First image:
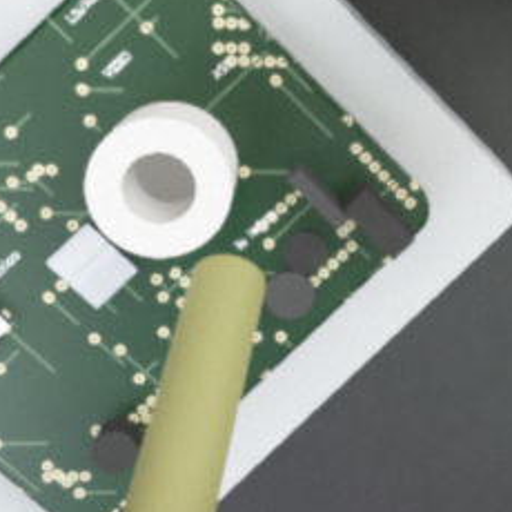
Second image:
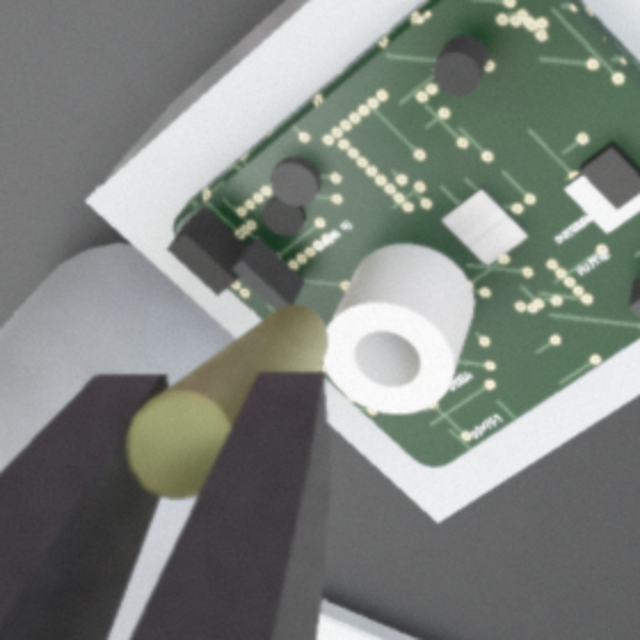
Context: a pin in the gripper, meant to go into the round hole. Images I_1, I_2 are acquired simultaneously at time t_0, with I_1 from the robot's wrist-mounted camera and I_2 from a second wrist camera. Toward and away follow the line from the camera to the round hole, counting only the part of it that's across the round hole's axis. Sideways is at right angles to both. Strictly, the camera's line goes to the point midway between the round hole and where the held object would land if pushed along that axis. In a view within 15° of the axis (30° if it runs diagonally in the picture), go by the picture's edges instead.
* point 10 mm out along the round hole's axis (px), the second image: [366, 410]
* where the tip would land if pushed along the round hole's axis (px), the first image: [233, 257]
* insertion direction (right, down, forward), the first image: [-0.14, -0.19, 0.97]
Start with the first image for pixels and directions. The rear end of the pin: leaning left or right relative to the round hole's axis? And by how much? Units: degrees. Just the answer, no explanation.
left, 8 deg
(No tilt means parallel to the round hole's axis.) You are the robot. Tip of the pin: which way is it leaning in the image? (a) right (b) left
a
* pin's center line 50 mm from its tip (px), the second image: [189, 436]
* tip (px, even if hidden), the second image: [294, 341]
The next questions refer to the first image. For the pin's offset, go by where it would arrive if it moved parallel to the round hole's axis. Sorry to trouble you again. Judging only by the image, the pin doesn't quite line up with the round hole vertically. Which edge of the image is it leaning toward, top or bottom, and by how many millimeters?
Bottom, 9.5 mm
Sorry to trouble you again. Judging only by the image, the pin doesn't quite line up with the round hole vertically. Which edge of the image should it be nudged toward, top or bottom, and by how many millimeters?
Top, 9.5 mm
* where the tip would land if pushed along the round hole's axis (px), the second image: [317, 295]
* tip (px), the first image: [229, 278]
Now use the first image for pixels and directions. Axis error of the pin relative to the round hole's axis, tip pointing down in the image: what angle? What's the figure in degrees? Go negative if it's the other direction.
-29
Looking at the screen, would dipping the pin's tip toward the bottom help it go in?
Yes
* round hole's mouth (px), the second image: [387, 359]
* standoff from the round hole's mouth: 9.6 mm
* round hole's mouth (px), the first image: [159, 188]
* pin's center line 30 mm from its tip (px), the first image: [176, 484]
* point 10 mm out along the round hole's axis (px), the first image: [149, 206]
